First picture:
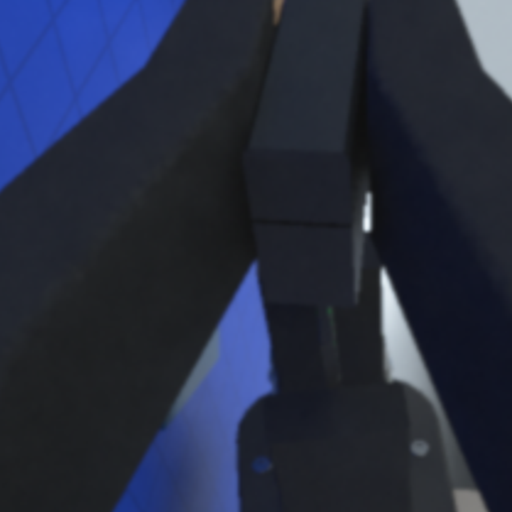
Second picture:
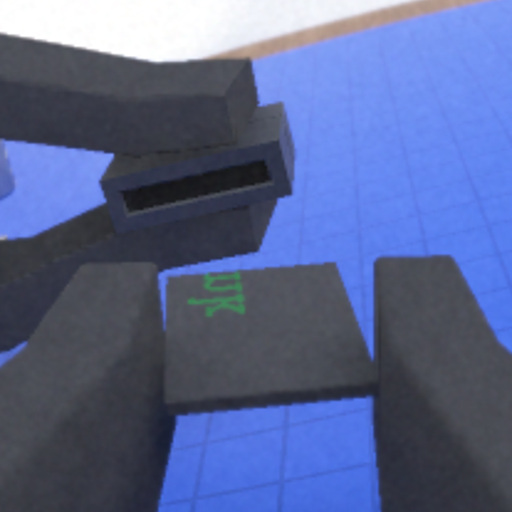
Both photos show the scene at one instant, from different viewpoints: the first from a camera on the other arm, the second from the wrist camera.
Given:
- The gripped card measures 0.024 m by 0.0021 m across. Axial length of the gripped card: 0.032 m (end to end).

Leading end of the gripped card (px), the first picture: (319, 277)
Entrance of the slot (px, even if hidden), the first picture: (326, 201)
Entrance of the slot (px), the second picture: (194, 187)
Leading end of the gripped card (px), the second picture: (251, 275)
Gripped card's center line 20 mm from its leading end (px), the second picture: (263, 345)
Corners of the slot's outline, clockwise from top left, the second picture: (121, 193), (264, 161), (270, 182), (127, 214)
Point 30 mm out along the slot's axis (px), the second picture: (169, 266)
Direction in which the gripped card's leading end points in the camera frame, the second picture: [-0.14, -0.48, 0.87]
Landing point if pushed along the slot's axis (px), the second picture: (262, 193)
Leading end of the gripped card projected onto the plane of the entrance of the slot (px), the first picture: (307, 140)
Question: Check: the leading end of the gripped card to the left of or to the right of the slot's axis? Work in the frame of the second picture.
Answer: Right
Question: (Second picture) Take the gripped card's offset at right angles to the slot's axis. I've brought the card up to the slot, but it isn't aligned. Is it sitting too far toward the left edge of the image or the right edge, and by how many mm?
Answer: The right edge, 12 mm
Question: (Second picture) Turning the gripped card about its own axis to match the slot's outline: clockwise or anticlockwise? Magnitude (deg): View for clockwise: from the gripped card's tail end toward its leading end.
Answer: Anticlockwise, 11 deg
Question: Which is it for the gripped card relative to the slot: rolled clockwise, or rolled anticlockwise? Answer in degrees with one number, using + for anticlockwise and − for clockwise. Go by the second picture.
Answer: -11
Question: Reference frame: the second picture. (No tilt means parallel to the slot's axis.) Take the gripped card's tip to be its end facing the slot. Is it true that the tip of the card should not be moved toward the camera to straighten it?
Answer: No
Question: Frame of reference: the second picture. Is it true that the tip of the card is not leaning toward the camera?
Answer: Yes
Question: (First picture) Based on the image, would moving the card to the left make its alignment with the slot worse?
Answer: Yes
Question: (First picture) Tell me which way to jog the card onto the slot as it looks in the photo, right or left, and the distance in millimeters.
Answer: Right, 2 millimeters
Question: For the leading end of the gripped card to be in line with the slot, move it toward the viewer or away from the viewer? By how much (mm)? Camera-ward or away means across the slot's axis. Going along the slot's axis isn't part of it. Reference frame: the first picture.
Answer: Toward, 12 mm
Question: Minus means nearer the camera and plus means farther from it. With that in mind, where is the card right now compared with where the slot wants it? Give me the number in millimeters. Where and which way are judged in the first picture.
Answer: +12 mm
